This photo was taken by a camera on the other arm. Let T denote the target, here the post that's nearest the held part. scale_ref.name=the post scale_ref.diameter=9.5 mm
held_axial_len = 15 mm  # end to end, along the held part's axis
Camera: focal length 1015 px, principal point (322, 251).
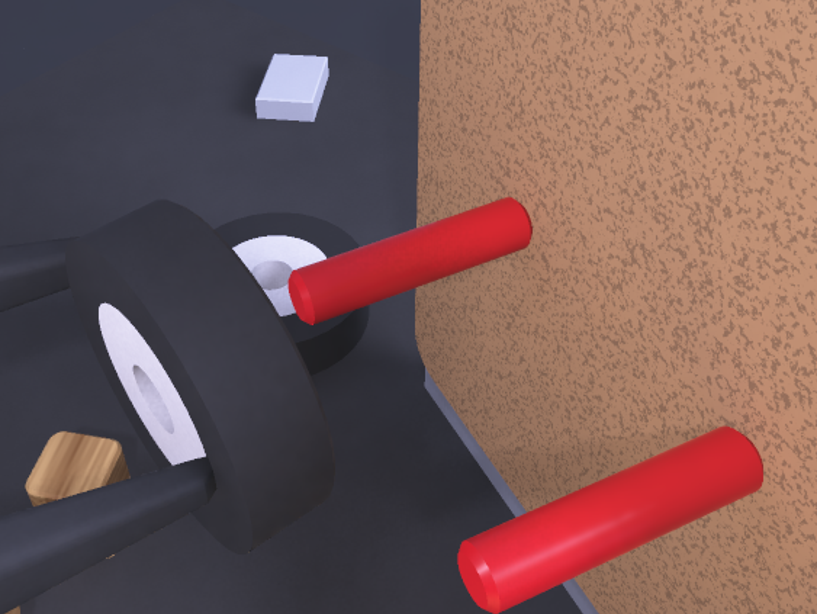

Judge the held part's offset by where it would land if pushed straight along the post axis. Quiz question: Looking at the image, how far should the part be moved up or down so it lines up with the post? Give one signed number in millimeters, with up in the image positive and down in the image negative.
+4.5 mm
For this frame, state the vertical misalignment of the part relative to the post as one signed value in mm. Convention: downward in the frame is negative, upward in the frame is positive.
-4.5 mm
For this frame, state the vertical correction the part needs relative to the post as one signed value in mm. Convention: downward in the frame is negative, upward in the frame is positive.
+4.5 mm
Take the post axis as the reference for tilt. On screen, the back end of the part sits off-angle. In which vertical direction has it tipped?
Down
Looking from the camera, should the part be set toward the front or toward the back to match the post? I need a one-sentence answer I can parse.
It should be set toward the back.
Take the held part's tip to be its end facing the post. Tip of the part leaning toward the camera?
No
